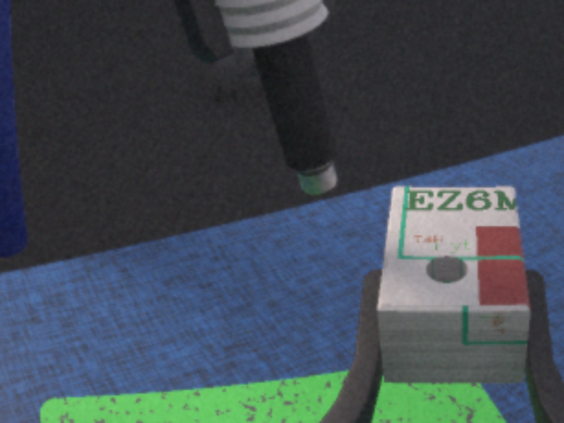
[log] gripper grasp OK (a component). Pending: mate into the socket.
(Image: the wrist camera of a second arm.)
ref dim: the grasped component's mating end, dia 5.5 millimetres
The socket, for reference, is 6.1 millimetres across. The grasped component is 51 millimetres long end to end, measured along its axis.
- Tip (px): [319, 183]
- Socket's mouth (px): [446, 269]
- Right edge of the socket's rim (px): [467, 267]
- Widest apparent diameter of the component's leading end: 37 px
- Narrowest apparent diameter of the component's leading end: 20 px
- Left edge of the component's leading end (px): [301, 186]
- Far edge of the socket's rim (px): [444, 256]
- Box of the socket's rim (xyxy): [425, 256, 467, 282]
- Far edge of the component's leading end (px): [320, 173]
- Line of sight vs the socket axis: 49.5°
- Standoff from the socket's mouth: 9.8 mm
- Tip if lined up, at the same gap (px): [446, 215]
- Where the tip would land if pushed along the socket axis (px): [325, 235]
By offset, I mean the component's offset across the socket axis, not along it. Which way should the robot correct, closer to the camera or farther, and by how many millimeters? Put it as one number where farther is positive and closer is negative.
-9.8 mm
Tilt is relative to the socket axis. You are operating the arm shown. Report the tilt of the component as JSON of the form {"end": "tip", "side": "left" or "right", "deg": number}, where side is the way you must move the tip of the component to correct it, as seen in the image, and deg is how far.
{"end": "tip", "side": "left", "deg": 8.5}
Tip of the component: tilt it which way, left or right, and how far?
8.5° to the left
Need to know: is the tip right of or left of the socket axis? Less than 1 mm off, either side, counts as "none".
Left
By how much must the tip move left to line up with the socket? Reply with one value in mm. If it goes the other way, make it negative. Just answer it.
-17.7
